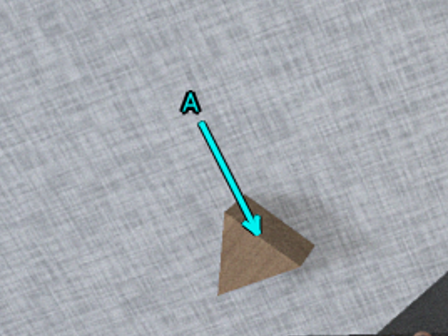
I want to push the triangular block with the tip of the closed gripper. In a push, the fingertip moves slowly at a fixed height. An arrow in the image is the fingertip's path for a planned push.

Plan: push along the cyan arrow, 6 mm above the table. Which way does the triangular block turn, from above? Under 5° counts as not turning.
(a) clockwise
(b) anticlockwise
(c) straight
c
